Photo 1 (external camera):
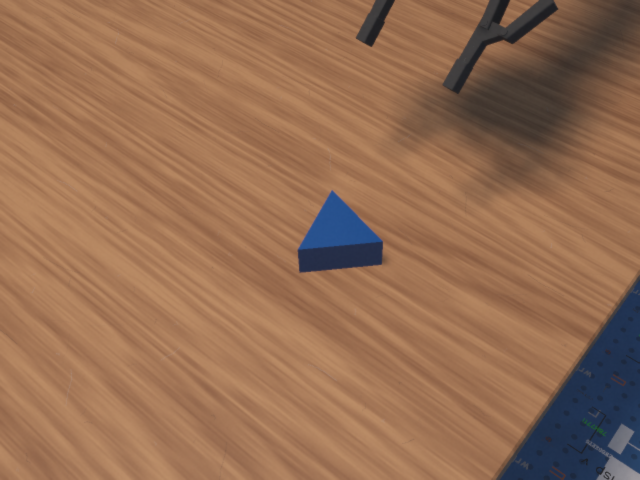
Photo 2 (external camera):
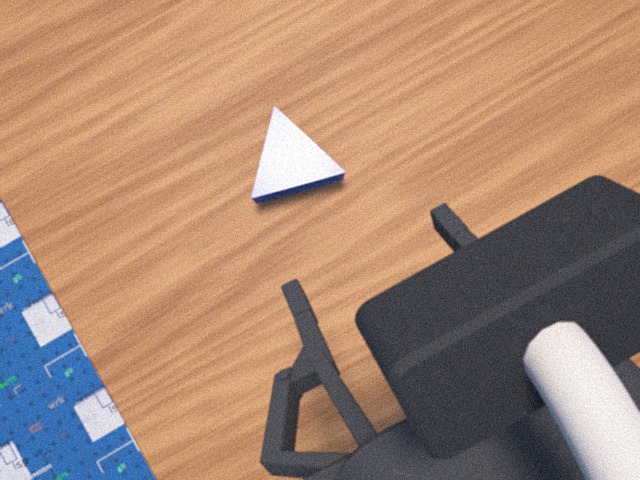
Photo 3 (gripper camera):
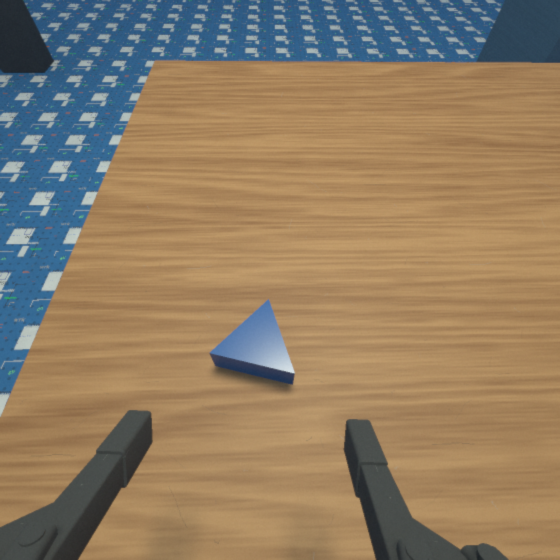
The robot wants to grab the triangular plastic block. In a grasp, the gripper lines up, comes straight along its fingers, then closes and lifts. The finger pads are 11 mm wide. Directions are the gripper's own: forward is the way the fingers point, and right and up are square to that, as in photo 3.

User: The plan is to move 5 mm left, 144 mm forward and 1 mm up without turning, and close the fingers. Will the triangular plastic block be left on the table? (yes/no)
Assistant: yes

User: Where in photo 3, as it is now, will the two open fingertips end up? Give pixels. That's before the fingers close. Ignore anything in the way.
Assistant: (219, 310) and (305, 313)

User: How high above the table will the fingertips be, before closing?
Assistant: 28 mm
